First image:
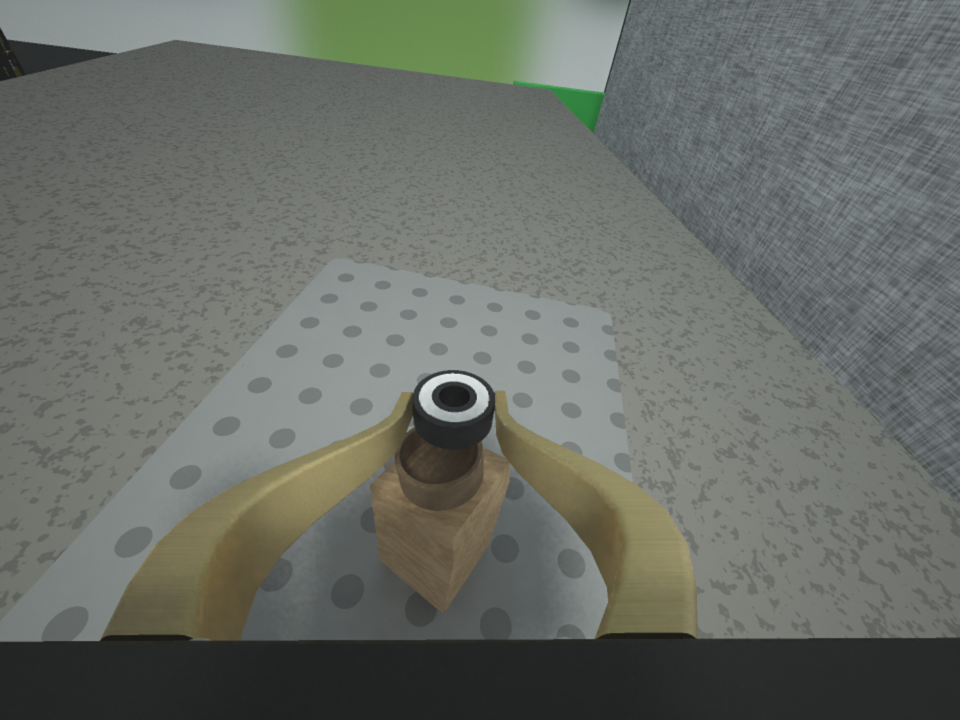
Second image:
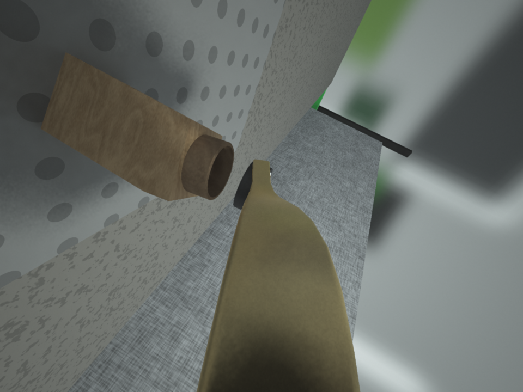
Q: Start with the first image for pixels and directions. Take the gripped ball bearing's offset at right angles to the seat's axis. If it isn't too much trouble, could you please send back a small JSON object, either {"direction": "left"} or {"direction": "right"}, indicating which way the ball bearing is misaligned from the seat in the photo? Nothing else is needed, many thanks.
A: {"direction": "right"}

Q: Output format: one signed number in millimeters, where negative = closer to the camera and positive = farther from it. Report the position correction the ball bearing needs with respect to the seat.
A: -3.0

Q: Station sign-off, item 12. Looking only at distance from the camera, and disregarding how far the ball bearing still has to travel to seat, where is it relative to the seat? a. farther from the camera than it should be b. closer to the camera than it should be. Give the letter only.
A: a

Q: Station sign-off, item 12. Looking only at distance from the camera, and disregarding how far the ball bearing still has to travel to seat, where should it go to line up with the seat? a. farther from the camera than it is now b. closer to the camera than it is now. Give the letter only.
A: b

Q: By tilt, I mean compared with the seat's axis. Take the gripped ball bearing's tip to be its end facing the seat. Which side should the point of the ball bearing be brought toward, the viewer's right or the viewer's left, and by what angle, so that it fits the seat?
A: The viewer's right, 5.5°

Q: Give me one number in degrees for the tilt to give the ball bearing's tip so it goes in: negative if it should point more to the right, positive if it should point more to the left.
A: -5.5°
